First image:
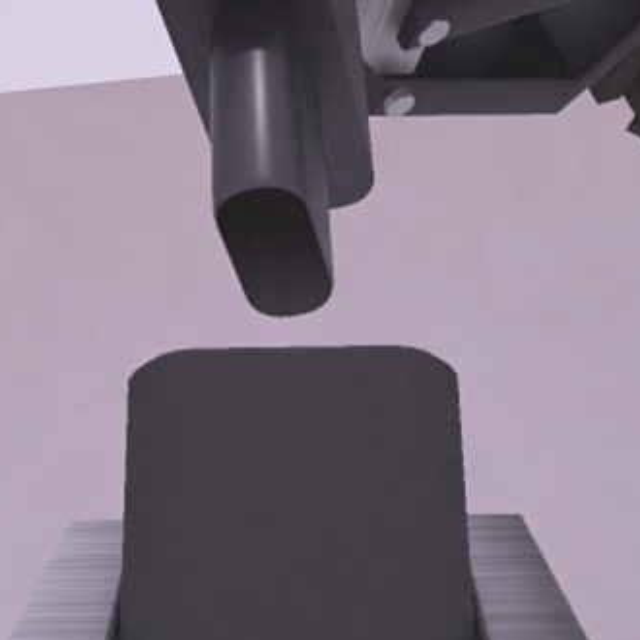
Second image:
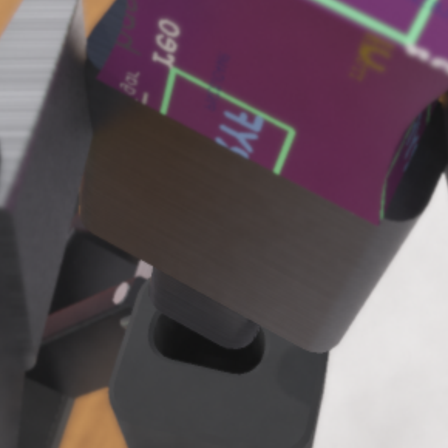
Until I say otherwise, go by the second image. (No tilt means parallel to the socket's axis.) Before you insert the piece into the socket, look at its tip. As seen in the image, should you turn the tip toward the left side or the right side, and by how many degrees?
The right side, 9 degrees
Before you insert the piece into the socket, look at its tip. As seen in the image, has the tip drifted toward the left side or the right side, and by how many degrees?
The left side, 9 degrees
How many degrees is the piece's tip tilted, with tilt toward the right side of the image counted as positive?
-9°
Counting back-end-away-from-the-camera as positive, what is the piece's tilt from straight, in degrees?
-2 degrees
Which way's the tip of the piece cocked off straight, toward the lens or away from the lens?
Away
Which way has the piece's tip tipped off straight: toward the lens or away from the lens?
Away from the lens, by 2°.
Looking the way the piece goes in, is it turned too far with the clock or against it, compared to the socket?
With it
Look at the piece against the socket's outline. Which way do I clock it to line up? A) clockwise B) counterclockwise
B
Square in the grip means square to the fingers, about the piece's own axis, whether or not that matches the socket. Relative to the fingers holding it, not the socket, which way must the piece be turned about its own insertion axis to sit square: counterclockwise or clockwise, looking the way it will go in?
Counterclockwise
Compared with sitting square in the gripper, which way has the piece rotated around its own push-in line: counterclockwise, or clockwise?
It has rotated clockwise, by 27 degrees.
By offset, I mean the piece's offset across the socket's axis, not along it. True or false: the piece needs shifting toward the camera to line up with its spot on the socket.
False
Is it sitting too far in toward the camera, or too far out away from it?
Too far in toward the camera
